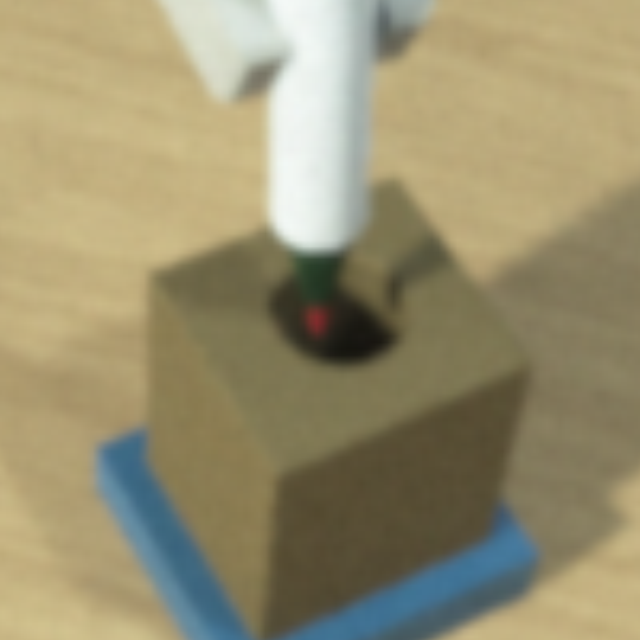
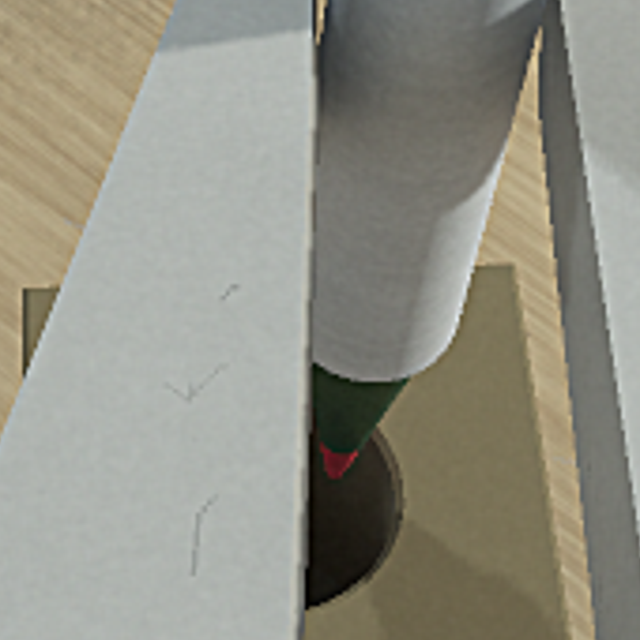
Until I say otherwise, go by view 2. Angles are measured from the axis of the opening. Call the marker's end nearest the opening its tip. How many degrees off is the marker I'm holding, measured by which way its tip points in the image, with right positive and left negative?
-3°
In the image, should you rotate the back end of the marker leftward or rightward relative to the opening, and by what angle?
Leftward, 3°
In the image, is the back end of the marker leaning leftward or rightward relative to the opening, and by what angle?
Rightward, 3°
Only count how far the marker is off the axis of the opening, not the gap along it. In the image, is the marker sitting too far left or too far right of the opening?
Right
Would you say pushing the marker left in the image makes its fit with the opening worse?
No
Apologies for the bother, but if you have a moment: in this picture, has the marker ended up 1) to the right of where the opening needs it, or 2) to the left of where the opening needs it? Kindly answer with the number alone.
1
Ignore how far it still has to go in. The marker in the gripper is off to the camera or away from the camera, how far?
Away from the camera, 3 mm.
